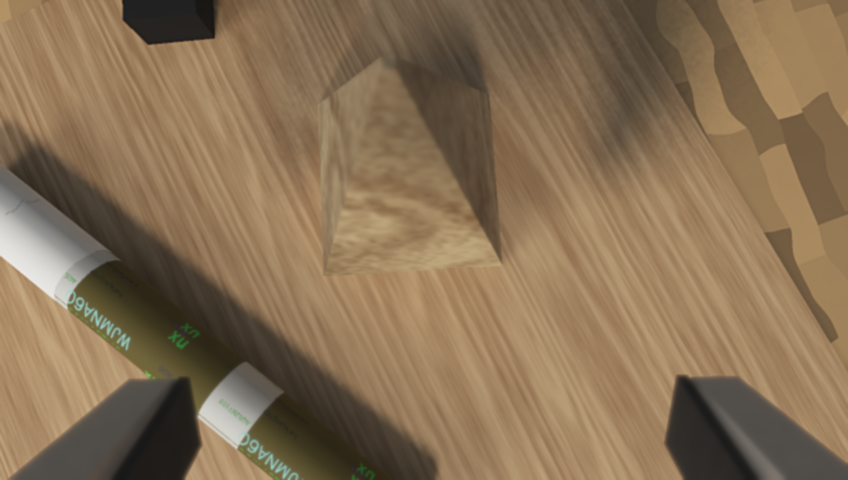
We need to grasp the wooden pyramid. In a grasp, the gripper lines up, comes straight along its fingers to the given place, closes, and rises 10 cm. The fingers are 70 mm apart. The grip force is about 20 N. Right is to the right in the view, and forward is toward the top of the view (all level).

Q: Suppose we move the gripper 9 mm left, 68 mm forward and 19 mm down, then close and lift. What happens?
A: It slips out of the fingers as they lift.

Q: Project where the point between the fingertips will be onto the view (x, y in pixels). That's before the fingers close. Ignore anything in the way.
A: [385, 36]

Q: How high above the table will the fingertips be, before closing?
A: 41 mm
